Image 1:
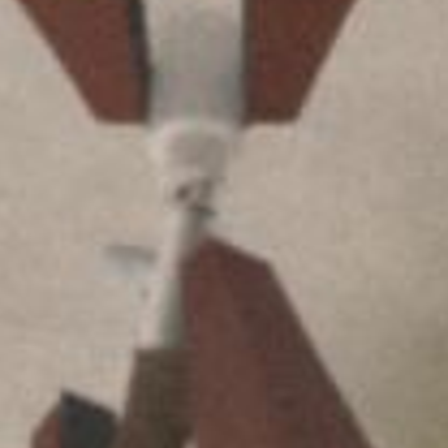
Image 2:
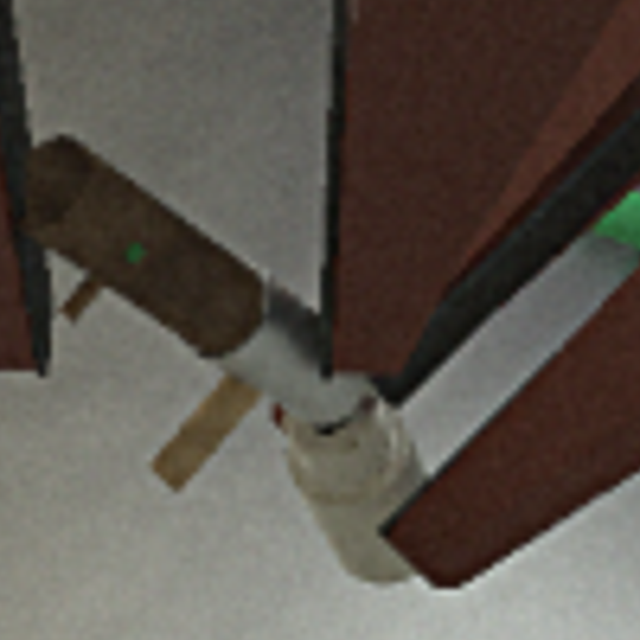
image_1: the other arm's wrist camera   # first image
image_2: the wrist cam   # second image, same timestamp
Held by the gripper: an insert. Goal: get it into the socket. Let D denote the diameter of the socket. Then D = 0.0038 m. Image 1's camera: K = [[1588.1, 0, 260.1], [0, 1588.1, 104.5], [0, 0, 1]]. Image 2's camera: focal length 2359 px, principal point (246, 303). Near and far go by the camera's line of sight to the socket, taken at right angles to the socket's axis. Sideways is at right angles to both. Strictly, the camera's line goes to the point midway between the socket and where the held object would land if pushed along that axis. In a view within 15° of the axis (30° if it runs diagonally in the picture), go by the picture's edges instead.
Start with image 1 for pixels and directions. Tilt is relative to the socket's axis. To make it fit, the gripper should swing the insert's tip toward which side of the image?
Left

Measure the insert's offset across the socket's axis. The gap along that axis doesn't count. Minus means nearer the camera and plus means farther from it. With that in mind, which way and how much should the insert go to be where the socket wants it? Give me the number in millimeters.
+2.4 mm

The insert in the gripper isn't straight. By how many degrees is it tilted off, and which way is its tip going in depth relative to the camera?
17°, tip toward the camera

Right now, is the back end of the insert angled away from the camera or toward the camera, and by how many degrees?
Away from the camera, 17 degrees

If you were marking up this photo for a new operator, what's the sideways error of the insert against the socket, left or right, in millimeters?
Right, 1.4 mm
